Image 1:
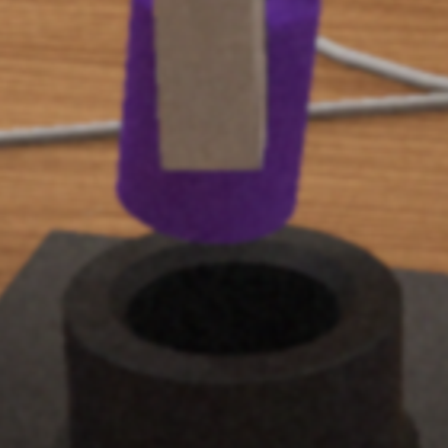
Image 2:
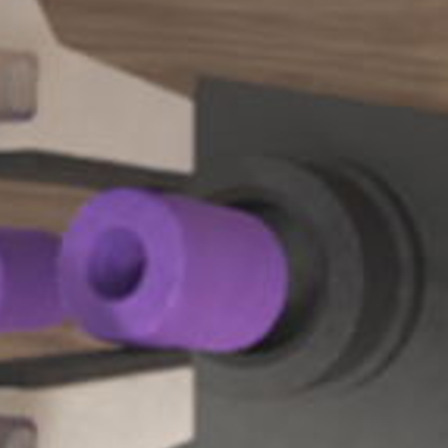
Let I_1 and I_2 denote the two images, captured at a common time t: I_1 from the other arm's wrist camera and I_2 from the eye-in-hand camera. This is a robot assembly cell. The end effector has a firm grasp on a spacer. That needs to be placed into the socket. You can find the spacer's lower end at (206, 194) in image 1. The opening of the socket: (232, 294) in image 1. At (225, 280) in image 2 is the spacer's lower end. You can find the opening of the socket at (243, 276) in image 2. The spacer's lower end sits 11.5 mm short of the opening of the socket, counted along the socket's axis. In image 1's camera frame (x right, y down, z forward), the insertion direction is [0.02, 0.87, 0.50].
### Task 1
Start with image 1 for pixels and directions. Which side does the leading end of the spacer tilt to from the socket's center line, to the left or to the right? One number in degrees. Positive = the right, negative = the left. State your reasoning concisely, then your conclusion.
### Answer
Leading end at (206, 194)
10 mm back along its center line: (214, 109)
If it were straight, that would be at (203, 105)
The difference has a component of 11.1 px to the right
At about 9.87 px/mm, that's 11.1 / 9.87 = 1.1 mm
Its rear end leans asin(1.1 / 10) = 6° that way, so its leading end points to the left
=> -6
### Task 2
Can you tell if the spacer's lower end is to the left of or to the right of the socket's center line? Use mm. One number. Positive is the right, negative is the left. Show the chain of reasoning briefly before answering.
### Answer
Leading end at (206, 194), socket at (232, 294)
Gap along the axis ≈ 11.5 mm
Pushed straight in, it lands at (209, 292)
Its miss has a component of 23.5 px to the left
Scale that way ≈ 9.48 px/mm
Offset = 23.5 / 9.48 = 2.5 mm
=> -2.5
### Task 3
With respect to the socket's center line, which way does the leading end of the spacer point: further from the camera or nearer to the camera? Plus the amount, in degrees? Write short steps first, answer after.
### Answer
If it were straight, the spacer would be seen about 64° from end-on
It's seen about 59° from end-on
Its rear end leans 64 - 59 = 5° nearer to the camera, so its leading end points further from the camera
=> further, 5°
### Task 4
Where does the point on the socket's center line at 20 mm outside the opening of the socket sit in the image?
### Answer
(228, 120)
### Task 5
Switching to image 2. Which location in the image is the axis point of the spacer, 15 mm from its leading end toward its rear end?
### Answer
(160, 271)
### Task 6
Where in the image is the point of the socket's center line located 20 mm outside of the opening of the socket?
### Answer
(179, 277)
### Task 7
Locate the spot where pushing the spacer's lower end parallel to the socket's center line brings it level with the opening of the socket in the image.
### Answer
(259, 279)
